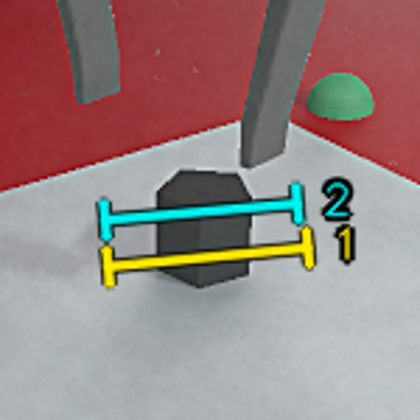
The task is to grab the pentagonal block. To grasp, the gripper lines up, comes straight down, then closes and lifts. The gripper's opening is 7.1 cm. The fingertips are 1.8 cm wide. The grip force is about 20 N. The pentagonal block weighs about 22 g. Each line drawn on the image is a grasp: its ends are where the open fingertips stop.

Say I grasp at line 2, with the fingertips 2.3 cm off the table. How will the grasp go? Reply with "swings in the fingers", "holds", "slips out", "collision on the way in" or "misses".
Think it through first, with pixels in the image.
Open fingertips: (105, 220) and (297, 203)
Way in: clear.
The fingers overlap it by 0.8 cm from their tips.
Width at the pads: 3.2 cm
Once gripped, the pads press on it head-on.
Weight: about 22 g
Center of mass: (204, 227), 0.2 cm horizontally from the middle of where it's gripped
The pads can hold that.
Answer: holds
